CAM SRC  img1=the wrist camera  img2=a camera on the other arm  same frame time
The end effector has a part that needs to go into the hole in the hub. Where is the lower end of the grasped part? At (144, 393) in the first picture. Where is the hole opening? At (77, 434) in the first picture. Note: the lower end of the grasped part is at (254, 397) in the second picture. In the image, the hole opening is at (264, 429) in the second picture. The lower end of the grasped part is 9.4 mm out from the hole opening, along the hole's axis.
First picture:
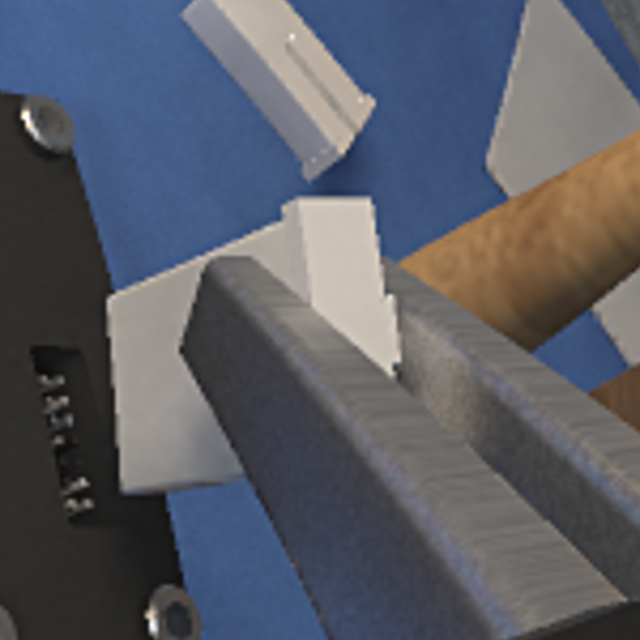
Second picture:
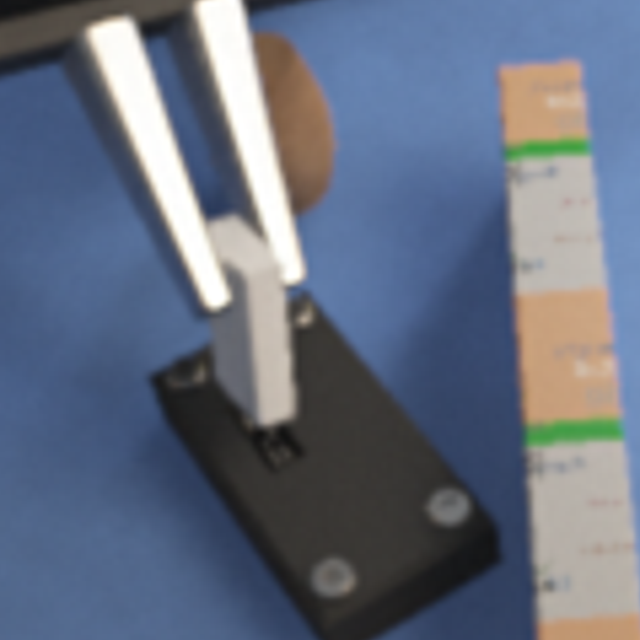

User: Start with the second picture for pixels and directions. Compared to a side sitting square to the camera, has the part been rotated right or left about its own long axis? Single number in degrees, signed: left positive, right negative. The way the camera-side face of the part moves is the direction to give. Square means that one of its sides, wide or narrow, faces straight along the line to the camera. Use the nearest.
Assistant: -23
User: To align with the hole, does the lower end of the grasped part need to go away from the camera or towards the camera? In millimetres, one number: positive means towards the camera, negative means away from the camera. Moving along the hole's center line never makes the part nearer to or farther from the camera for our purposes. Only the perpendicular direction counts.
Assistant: 0
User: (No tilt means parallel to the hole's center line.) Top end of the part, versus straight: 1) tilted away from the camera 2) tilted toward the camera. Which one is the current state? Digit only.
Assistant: 1
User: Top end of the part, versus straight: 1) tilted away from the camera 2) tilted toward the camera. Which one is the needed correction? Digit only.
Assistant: 2
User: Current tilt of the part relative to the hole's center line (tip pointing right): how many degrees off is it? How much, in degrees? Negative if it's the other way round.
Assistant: -9
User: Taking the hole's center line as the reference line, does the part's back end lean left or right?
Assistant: right
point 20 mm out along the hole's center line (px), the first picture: (227, 340)
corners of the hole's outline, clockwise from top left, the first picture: (28, 344), (82, 348), (123, 525), (69, 527)
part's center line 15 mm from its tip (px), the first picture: (241, 366)
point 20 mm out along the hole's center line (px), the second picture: (243, 359)
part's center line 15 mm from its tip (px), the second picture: (247, 321)
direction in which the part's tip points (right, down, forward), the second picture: [0.03, 0.89, 0.46]
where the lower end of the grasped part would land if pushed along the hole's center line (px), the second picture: (264, 429)
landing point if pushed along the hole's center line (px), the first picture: (77, 434)
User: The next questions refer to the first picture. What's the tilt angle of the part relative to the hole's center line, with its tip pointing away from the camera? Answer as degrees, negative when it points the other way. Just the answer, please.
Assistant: 19
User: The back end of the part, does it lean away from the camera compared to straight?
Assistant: No
